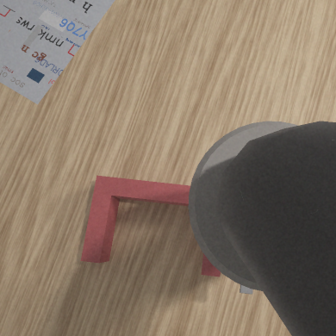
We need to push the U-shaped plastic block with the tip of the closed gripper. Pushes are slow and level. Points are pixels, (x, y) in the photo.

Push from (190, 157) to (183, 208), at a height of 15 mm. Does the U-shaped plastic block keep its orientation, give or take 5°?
No
